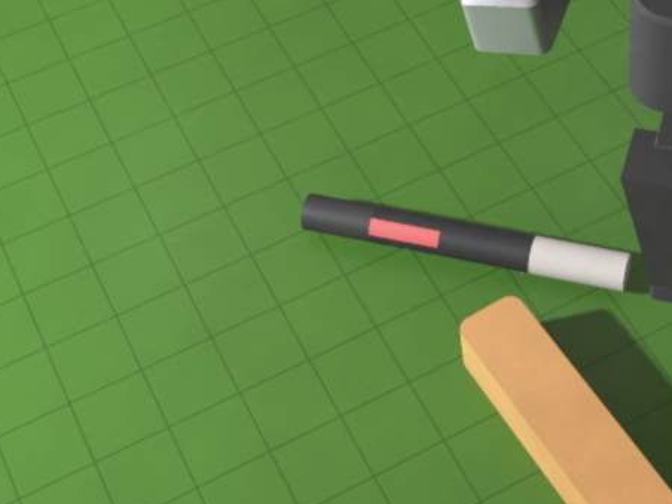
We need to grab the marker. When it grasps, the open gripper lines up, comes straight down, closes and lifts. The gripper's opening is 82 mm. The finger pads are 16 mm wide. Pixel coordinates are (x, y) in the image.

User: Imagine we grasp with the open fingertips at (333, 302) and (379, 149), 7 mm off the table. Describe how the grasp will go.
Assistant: It's held firmly, and lifts cleanly.
